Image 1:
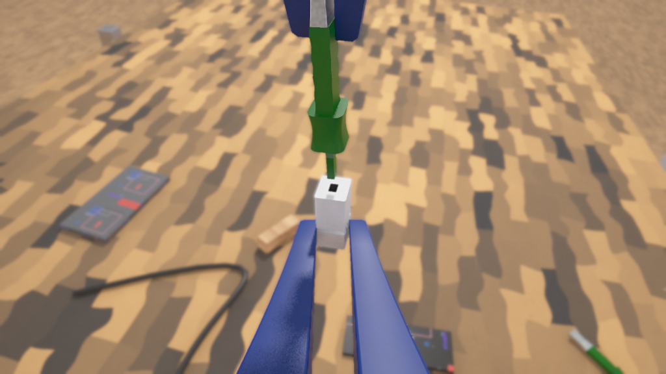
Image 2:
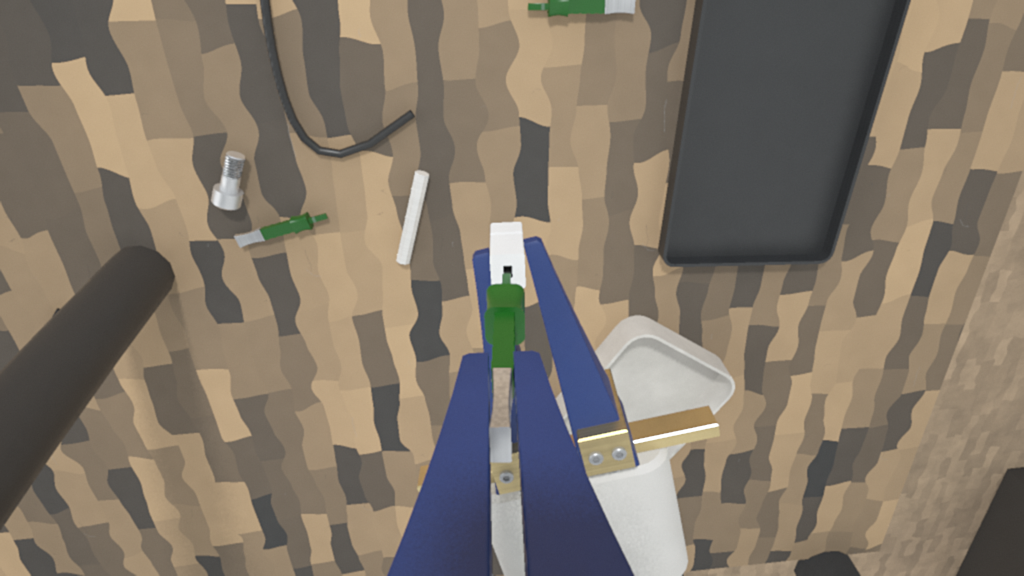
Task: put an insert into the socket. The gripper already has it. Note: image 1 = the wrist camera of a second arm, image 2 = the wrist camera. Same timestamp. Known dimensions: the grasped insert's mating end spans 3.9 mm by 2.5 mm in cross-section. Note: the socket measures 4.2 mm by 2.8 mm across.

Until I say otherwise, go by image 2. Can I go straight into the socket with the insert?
Yes. It's lined up and straight, so slide it straight in.
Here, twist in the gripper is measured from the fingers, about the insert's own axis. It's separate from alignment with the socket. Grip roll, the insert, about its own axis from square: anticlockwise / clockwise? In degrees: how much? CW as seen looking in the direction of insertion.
0°
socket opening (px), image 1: (333, 187)
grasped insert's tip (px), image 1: (332, 175)
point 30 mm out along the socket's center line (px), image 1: (332, 104)
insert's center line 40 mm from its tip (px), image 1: (325, 52)
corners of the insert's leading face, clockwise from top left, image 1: (329, 171), (337, 172), (334, 179), (326, 179)
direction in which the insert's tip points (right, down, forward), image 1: [0.04, 0.77, 0.64]
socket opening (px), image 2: (507, 271)
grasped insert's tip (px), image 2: (506, 279)
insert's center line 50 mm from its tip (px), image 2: (502, 391)
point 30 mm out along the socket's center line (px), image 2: (509, 327)
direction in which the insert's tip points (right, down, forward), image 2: [0.01, -0.50, 0.86]
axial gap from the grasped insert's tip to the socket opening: 4.8 mm
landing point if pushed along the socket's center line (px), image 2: (506, 271)
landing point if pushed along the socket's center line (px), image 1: (332, 187)
